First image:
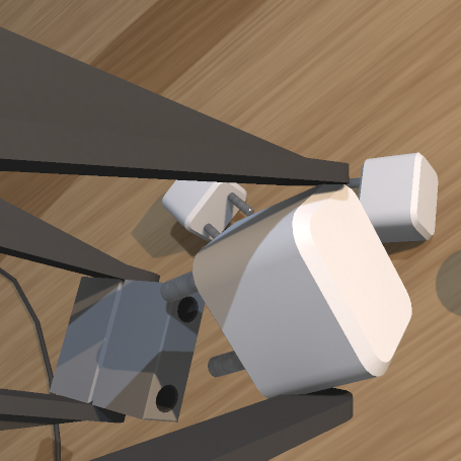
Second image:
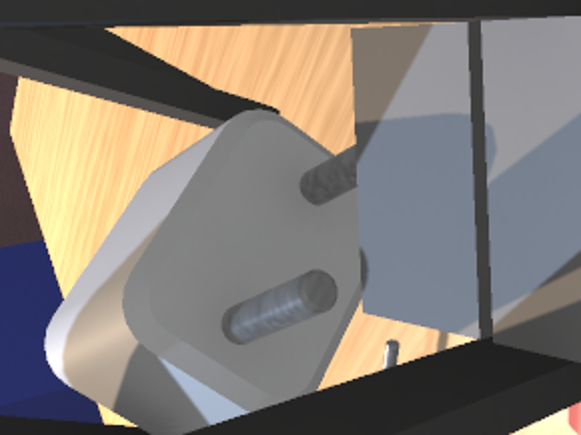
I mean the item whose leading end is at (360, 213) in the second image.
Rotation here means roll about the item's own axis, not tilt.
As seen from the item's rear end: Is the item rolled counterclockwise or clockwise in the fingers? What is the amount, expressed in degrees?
counterclockwise, 23 degrees

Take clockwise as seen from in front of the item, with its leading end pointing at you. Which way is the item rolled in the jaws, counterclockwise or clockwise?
clockwise

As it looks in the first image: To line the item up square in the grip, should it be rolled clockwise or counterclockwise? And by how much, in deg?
clockwise, 23 degrees
